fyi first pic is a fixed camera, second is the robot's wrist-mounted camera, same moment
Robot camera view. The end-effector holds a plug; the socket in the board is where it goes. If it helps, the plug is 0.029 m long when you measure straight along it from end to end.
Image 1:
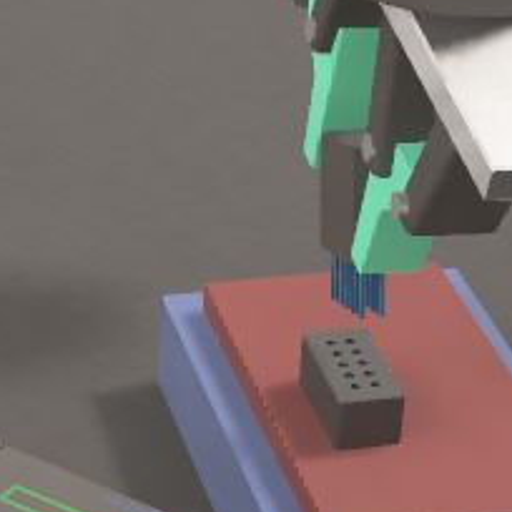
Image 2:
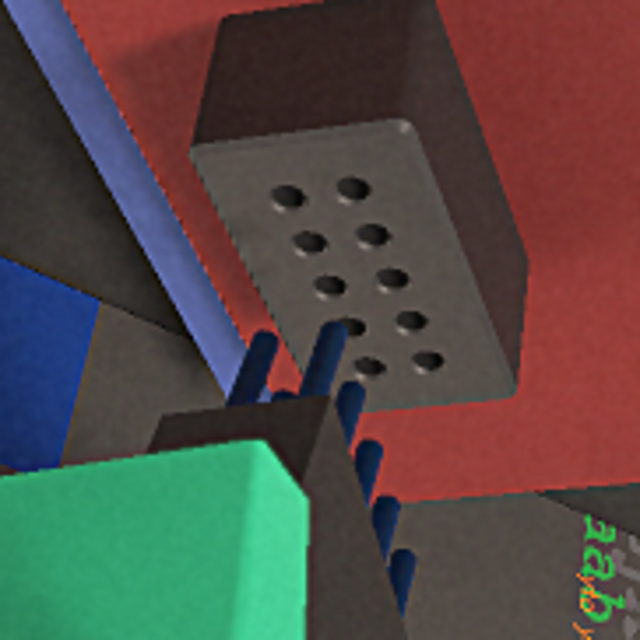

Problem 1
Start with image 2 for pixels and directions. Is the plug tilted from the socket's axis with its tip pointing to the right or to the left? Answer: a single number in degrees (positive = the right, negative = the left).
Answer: 5
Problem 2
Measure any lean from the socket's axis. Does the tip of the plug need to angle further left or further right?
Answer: Further left
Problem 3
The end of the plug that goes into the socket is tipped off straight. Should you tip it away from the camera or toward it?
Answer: toward
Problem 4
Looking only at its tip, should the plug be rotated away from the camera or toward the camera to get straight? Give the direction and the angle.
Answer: Toward the camera, 18°
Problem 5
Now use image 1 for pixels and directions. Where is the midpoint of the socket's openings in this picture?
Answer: [352, 362]
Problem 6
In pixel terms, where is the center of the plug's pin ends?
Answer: [358, 307]
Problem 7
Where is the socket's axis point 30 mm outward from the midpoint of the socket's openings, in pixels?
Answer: [365, 211]
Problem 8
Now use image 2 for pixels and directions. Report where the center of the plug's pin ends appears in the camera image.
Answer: [336, 453]
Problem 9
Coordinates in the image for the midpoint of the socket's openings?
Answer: [361, 285]
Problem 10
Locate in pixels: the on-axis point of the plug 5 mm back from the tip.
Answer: [318, 512]
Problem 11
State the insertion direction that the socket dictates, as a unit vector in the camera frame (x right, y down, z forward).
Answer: [0.09, -0.80, 0.60]
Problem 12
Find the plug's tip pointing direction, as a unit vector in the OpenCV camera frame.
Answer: [0.13, -0.57, 0.81]
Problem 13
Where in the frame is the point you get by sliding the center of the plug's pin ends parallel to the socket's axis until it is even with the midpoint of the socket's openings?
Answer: [363, 286]
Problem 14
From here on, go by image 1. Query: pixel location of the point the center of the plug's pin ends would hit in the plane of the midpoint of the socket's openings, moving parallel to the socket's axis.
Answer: [353, 363]
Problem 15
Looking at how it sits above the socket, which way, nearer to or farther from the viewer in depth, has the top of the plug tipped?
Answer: Away from the viewer
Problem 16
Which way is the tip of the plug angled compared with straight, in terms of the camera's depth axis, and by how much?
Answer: Toward the camera, 18°
